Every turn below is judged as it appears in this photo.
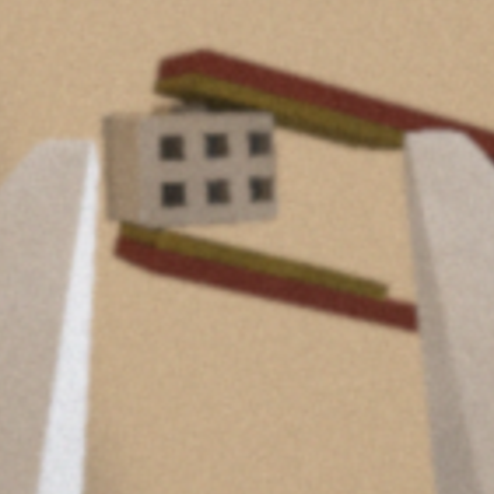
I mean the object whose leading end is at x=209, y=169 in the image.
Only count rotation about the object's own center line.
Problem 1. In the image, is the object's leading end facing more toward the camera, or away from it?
toward
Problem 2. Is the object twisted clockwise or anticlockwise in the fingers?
anticlockwise
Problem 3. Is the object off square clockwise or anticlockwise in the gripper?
anticlockwise
